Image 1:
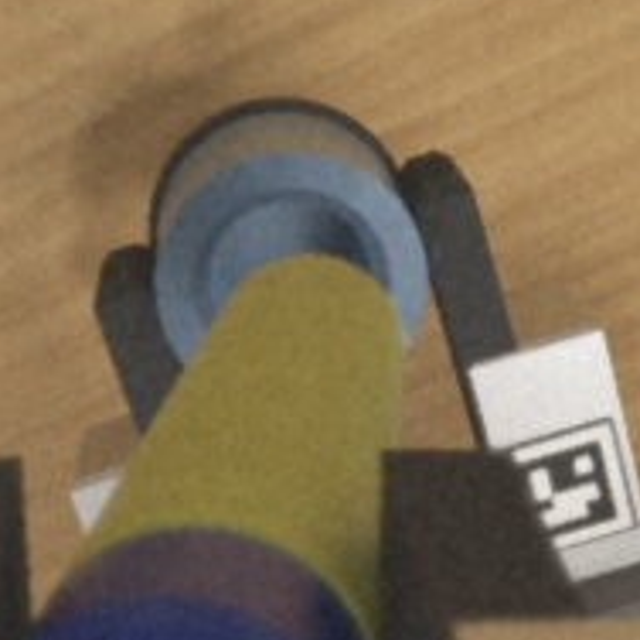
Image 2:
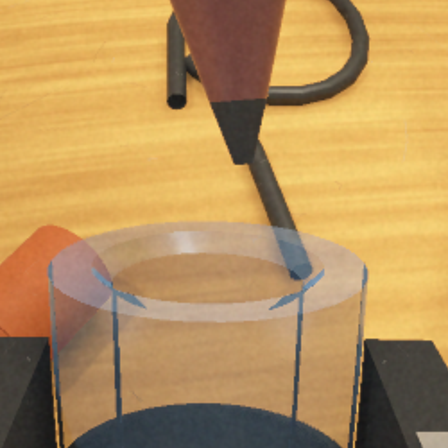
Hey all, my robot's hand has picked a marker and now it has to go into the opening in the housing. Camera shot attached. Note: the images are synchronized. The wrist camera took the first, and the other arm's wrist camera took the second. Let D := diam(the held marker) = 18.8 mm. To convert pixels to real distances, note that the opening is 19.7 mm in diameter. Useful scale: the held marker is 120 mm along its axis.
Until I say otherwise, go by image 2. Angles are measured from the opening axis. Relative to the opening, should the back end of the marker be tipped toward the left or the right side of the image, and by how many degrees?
Toward the right side, 6 degrees

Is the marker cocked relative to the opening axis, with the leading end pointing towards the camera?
yes

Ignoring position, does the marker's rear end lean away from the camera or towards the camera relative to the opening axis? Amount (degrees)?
8° away
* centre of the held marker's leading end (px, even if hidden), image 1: x=324, y=300
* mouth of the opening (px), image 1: x=291, y=285
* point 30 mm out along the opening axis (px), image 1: x=308, y=368
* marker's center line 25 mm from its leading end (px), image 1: x=309, y=347
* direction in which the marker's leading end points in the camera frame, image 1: [0.09, -0.36, 0.93]
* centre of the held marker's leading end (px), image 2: x=243, y=163
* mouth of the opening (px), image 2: x=208, y=263
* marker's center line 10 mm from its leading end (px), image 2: x=234, y=63
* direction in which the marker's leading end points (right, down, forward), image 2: [0.09, 0.94, 0.33]
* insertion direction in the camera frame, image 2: [-0.01, 0.89, 0.46]
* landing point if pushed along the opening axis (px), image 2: x=241, y=262
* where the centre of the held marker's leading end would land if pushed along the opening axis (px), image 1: x=318, y=274
